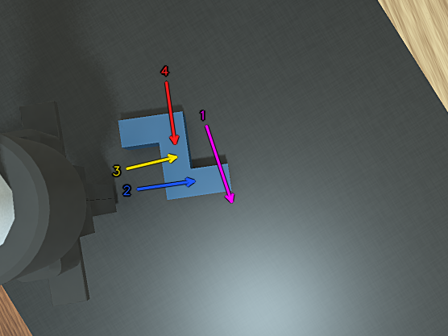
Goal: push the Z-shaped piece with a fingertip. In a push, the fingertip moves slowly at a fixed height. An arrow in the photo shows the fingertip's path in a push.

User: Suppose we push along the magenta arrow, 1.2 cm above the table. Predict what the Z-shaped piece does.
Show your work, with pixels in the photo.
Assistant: The push goes from [206, 126] to [231, 201].
In the photo, it goes mostly down.
The center of mass is at [176, 156].
The push's line passes right of the center of mass.
Pushing down, right of the center of mass, turns it clockwise.
Answer: It slides, and turns clockwise by about 30° (seen from above).
